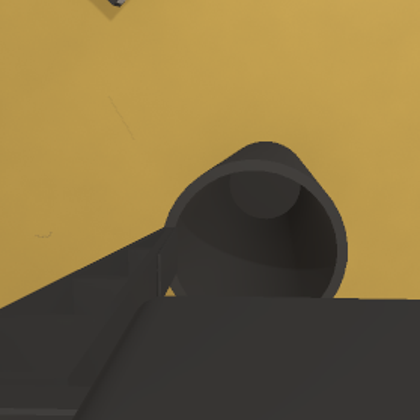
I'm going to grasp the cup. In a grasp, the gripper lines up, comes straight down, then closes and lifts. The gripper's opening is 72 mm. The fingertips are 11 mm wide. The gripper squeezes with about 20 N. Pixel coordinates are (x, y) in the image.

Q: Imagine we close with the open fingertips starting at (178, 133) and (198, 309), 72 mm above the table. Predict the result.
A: It slips out as the fingers close.
